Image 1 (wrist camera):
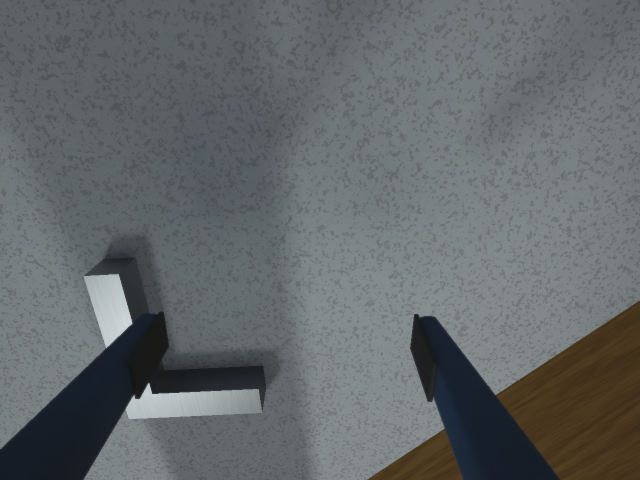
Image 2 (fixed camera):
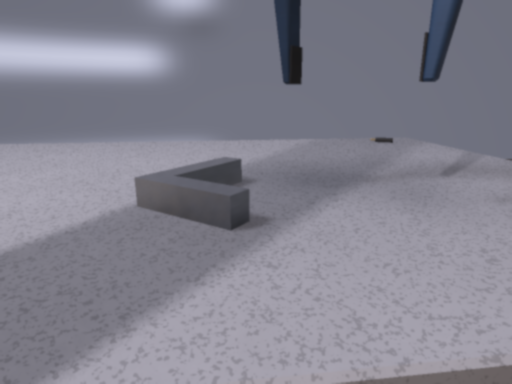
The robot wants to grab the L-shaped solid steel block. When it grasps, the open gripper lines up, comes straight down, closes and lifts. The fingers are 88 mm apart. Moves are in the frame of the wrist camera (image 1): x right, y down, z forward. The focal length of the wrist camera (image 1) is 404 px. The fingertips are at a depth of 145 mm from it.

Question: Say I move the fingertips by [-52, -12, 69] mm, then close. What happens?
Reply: A finger hits the L-shaped solid steel block on the way in.

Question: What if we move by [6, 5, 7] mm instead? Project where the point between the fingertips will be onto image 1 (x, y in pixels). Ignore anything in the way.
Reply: [305, 338]

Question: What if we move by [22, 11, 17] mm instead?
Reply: [346, 348]

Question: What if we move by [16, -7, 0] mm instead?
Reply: [335, 310]

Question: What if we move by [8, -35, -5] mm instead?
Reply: [311, 231]
